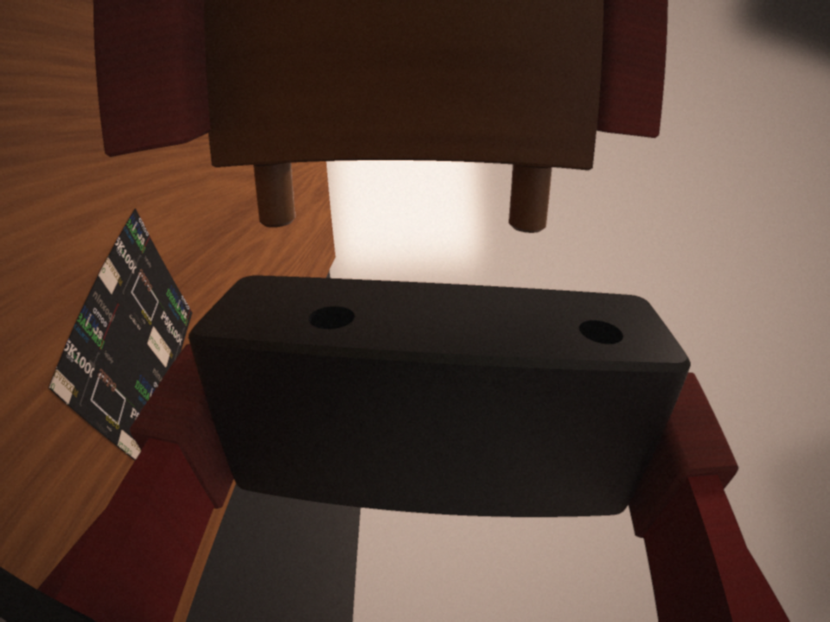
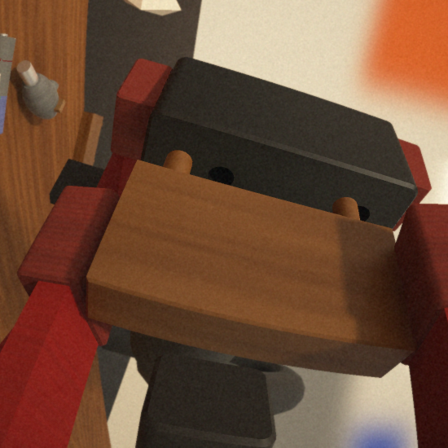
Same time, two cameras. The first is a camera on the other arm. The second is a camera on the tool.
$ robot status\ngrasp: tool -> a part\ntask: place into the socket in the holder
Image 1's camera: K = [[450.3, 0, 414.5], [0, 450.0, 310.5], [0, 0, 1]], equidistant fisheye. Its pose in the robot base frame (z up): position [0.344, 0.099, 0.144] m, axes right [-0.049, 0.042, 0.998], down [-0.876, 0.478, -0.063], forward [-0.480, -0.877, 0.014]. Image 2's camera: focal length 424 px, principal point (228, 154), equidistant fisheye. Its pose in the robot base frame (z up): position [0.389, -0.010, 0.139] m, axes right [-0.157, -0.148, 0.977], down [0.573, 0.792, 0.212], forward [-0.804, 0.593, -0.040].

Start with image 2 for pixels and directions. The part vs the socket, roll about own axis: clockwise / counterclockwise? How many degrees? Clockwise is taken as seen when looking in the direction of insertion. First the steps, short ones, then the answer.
Across its leading end, its midline runs from (167, 155) to (355, 207)
Matched to the socket, that would run from (167, 154) to (354, 208)
So it's rolled about 1° counterclockwise
Answer: counterclockwise, 1°
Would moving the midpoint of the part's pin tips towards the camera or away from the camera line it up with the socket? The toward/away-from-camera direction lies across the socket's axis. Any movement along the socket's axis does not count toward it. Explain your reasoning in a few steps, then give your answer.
Image 2: leading end at (264, 182), socket at (292, 197)
Image 1: leading end at (398, 223), socket at (468, 324)
Let g be the gap along the axis, d the offset away from image 2's camera, and s the offset to the right in image 2
s ≈ -5.7 mm
In image 2 it looks -2.9 mm out along the axis: 0.66 g + 0.75 d + 0.03 s = -2.9
In image 1 it looks 12.5 mm out along the axis: 0.87 g - 0.46 d + 0.2 s = 12.5
Solving: g = 9.4 mm, d = -11.9 mm
Answer: away
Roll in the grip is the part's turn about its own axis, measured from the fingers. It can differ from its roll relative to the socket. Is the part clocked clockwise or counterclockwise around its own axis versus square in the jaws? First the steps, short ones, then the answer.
Across its leading end, its midline runs from (167, 155) to (355, 207)
Square in the fingers, that would run from (166, 177) to (363, 187)
So it's rolled about 16° clockwise
Answer: clockwise
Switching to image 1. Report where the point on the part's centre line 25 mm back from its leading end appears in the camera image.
(397, 31)
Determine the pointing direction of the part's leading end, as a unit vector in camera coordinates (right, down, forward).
[0.00, 0.88, 0.48]
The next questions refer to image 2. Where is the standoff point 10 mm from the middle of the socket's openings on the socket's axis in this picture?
(293, 228)
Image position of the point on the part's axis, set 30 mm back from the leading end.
(255, 315)
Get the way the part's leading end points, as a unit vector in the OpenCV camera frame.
[0.11, -0.58, 0.81]
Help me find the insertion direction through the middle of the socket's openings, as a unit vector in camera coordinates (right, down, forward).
[0.10, -0.59, 0.81]
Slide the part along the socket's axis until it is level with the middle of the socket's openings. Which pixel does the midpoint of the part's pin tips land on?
(266, 154)
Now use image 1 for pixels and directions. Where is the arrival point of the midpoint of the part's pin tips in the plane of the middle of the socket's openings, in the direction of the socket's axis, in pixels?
(399, 287)
